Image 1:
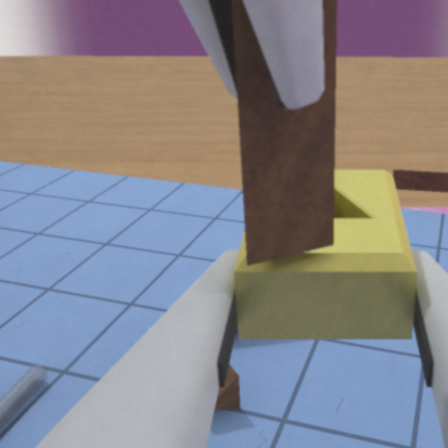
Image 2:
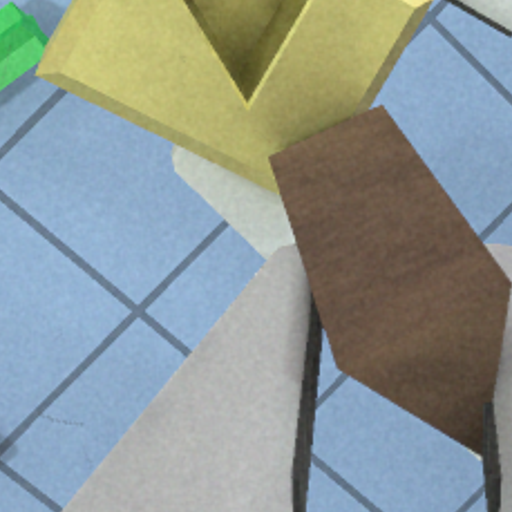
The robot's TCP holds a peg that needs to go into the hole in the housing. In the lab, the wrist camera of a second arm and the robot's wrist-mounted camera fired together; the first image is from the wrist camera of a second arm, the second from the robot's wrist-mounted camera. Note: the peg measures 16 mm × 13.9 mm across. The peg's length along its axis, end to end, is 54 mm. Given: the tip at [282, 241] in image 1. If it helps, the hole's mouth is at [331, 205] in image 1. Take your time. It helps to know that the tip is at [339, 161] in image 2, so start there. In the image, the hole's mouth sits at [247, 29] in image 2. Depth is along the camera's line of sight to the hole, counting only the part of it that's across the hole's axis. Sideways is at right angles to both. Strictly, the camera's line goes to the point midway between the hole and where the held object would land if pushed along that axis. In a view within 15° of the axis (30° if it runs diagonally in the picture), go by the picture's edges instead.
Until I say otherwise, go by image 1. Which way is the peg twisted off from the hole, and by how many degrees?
Counterclockwise, 23°
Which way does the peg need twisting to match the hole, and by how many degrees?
Clockwise, 23°
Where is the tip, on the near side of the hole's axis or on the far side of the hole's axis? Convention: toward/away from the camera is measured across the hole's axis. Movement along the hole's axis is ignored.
Near side
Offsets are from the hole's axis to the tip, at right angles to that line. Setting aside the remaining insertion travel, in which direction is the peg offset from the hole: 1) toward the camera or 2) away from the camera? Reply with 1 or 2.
1
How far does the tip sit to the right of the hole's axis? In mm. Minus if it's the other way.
-9.7
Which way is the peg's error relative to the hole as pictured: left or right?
Left
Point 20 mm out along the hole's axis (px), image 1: [332, 117]
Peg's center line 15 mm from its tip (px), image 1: [280, 166]
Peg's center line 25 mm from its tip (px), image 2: [377, 236]
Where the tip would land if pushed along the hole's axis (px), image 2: [335, 153]
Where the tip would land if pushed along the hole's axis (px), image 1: [283, 255]
